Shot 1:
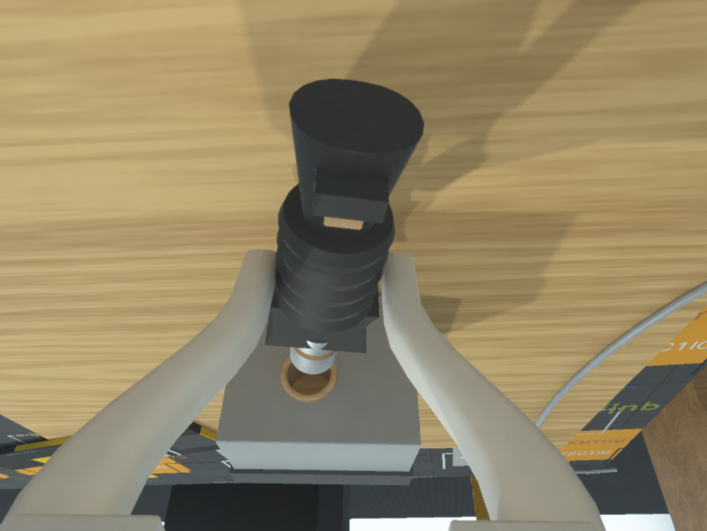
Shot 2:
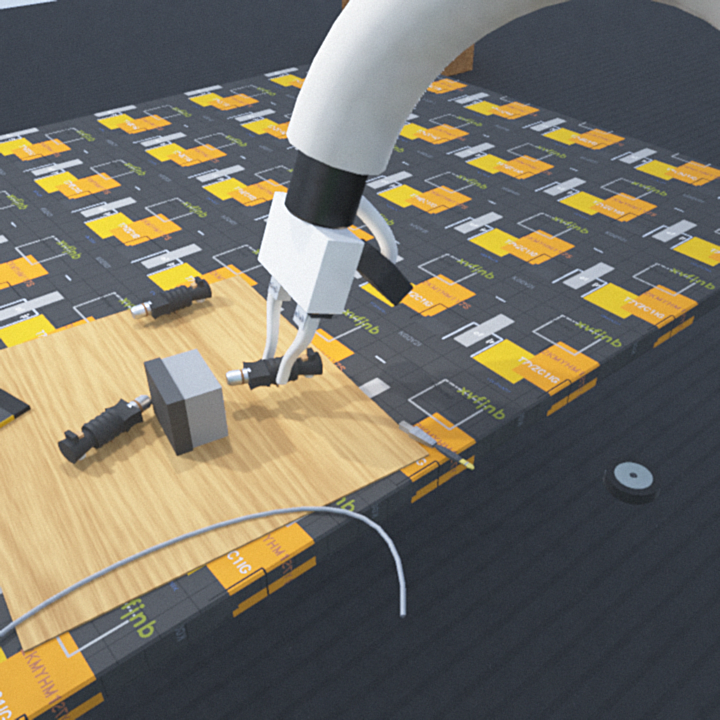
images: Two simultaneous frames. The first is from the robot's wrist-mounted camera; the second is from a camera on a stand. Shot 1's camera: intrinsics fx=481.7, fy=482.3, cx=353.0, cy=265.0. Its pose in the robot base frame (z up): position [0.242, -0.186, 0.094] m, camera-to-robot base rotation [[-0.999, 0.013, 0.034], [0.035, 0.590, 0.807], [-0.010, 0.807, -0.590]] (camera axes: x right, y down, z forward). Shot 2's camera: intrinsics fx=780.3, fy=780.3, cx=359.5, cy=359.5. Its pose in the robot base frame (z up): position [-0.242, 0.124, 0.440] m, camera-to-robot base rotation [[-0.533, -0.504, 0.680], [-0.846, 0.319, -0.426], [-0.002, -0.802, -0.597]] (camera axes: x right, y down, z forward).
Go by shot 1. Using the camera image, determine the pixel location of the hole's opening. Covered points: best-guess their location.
[308, 372]
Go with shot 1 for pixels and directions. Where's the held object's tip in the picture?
[311, 358]
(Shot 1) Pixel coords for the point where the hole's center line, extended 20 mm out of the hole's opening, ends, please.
[305, 343]
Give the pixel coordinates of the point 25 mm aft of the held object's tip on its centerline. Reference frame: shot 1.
[320, 310]
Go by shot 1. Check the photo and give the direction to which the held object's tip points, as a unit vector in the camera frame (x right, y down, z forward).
[-0.16, 0.63, 0.76]
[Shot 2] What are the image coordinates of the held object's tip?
[227, 379]
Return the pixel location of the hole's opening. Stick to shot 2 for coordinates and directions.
[212, 383]
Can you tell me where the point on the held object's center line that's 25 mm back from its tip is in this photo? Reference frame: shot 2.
[255, 374]
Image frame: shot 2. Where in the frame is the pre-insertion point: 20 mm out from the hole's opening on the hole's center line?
[235, 376]
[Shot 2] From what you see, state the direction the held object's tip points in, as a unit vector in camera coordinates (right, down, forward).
[-0.93, 0.17, -0.33]
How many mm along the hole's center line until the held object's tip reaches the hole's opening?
12.2 mm
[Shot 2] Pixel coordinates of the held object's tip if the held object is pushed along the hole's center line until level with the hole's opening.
[213, 383]
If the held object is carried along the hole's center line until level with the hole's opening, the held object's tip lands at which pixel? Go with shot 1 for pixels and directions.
[313, 375]
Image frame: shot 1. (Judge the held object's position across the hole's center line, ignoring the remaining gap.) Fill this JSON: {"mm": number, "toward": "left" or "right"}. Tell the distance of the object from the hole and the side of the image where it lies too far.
{"mm": 1.4, "toward": "right"}
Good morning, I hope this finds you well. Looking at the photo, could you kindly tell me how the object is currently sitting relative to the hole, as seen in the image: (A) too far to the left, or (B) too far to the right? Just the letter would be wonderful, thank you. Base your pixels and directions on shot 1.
B
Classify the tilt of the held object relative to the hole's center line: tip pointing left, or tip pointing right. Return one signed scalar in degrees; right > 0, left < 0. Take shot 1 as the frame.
-8
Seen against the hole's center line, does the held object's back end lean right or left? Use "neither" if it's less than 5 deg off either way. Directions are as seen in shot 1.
right
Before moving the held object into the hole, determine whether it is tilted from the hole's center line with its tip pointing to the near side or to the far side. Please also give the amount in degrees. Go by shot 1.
2 deg to the near side
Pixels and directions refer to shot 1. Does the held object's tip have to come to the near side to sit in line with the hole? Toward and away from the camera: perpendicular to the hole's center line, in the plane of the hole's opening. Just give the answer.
no
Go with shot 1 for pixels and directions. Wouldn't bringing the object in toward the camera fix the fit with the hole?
No
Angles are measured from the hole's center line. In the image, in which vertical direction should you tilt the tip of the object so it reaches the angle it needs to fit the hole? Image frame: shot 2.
Down
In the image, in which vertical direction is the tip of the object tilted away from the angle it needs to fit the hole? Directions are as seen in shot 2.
Up
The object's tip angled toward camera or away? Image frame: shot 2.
away
